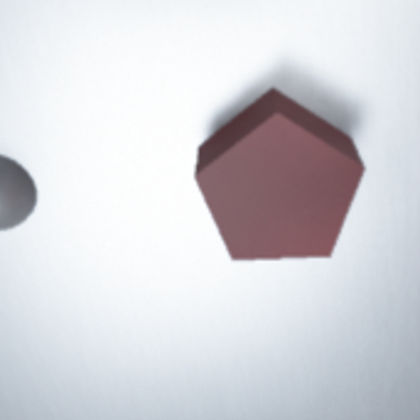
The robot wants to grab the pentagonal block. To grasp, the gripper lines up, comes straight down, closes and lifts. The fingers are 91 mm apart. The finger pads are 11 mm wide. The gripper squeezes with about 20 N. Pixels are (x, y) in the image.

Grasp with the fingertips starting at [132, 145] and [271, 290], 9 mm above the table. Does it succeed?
No.
